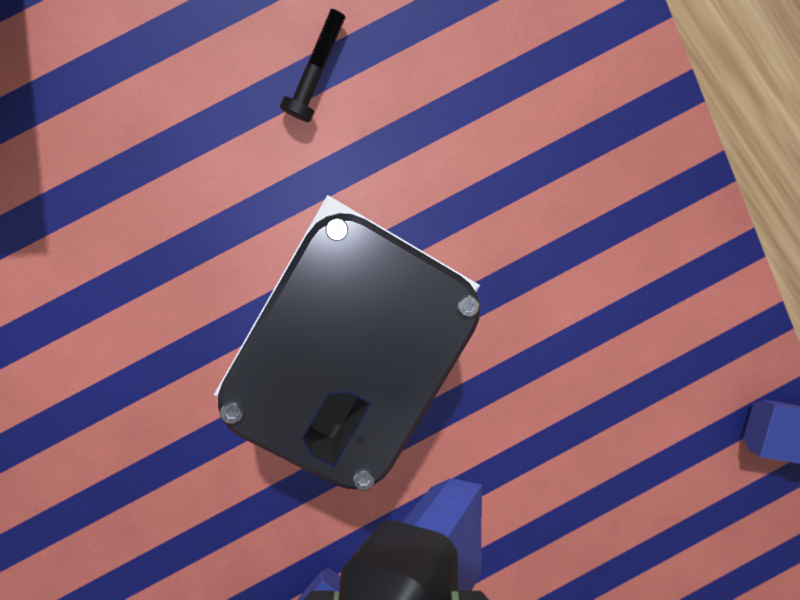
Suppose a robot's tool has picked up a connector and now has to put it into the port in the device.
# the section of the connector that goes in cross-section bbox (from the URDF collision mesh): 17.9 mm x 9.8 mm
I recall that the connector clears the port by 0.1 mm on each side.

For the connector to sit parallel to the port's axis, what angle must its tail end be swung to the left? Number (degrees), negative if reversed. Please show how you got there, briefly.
Tip at (456, 522)
20 mm back along its center line: (411, 590)
If it were straight, that would be at (482, 589)
The difference has a component of 69.4 px to the left
At about 6.49 px/mm, that's 69.4 / 6.49 = 10.7 mm
Its tail end leans asin(10.7 / 20) = 32° that way, so its tip points to the right
So: -32
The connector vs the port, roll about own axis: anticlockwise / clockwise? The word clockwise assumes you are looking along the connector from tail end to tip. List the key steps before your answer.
Across its tip, its midline runs from (431, 516) to (482, 528)
Matched to the port, that would run from (435, 504) to (478, 540)
So it's rolled about 31° anticlockwise
So: Anticlockwise
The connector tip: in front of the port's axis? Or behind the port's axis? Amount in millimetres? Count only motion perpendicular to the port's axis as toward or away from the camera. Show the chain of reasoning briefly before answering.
Tip at (456, 522), port at (333, 425)
Gap along the axis ≈ 42.1 mm
Pushed straight in, it lands at (422, 437)
Its miss has a component of 31.6 px away from the viewer
Scale that way ≈ 3.82 px/mm
Offset = 31.6 / 3.82 = 8.3 mm
So: Behind, 8.3 mm
